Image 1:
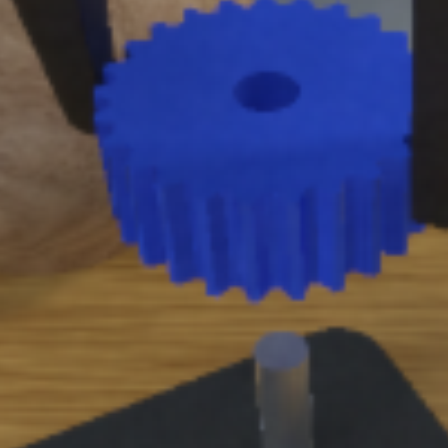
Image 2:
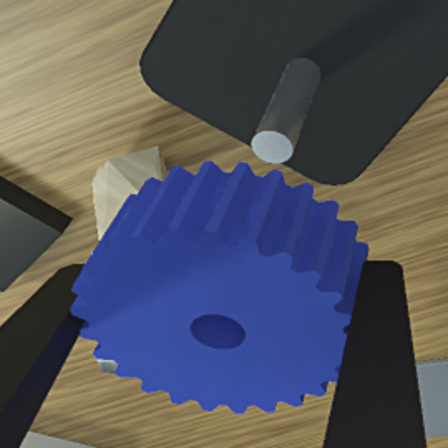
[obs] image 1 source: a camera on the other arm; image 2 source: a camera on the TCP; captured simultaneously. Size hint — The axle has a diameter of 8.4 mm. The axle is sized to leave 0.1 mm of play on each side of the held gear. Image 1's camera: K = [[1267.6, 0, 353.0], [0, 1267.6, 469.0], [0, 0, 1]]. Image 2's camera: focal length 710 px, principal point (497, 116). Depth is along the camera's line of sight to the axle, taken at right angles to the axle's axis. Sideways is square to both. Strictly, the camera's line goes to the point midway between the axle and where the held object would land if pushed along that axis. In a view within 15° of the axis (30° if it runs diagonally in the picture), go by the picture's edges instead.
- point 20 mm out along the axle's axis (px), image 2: (244, 213)
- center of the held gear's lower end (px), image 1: (273, 188)
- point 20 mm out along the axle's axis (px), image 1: (273, 251)
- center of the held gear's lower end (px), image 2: (246, 259)
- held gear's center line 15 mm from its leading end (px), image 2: (219, 328)
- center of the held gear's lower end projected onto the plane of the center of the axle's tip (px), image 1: (283, 329)
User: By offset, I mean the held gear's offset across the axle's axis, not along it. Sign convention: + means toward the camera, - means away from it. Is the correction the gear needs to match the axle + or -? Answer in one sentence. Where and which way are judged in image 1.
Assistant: The correction is +.
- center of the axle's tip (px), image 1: (280, 350)
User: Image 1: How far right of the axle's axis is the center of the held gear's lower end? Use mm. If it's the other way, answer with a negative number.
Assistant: +0.6
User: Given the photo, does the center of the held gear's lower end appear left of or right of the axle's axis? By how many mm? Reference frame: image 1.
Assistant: right, 0.6 mm
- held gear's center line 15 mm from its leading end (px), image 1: (267, 96)
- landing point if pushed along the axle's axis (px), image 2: (283, 163)
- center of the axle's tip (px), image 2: (272, 147)
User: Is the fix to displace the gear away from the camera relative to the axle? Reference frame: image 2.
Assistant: No
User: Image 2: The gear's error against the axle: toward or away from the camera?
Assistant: Away
